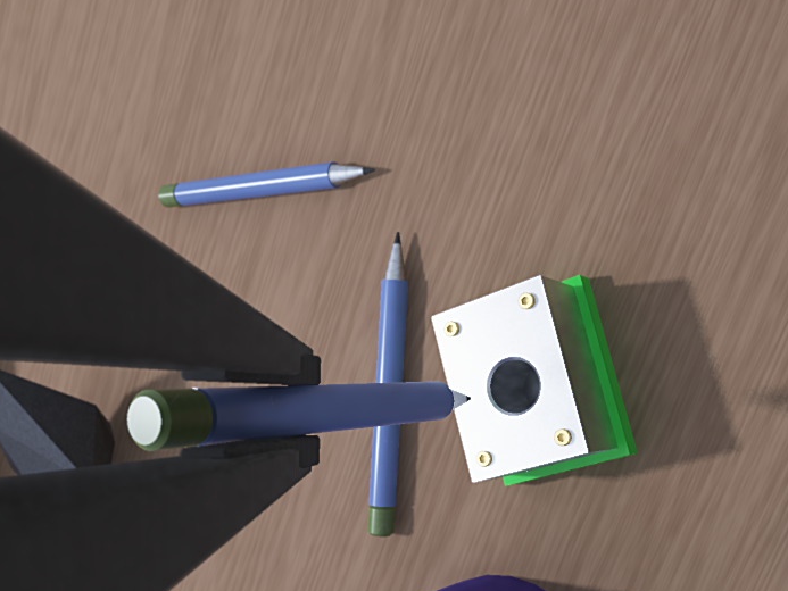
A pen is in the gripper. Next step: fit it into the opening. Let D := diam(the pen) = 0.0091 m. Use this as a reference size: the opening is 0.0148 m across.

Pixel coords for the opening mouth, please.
(513, 386)
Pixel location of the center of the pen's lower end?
(469, 398)
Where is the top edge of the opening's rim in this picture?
(513, 359)
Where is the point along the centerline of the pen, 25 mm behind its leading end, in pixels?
(418, 401)
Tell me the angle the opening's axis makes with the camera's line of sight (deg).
24.5
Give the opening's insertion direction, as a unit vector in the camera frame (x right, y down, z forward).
[0.53, 0.01, 0.85]
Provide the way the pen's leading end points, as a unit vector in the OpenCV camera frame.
[0.53, -0.03, 0.85]
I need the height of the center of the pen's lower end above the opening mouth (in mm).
25
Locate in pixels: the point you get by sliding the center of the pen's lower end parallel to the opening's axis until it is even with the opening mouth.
(511, 398)
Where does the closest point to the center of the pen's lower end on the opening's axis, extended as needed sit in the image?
(471, 384)
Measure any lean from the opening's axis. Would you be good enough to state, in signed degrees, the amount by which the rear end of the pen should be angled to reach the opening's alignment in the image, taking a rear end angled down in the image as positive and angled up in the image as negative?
-2.1°
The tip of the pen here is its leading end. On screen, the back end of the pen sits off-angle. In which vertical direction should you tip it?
Up
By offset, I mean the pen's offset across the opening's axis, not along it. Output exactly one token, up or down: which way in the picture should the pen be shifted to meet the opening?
up
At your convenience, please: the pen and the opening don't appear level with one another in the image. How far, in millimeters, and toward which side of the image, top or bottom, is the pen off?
Toward the bottom, 3 mm
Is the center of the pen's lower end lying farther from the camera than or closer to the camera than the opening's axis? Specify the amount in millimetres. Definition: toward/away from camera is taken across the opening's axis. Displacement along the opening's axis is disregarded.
0 mm
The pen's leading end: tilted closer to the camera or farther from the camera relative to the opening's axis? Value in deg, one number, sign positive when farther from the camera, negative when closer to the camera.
0.1
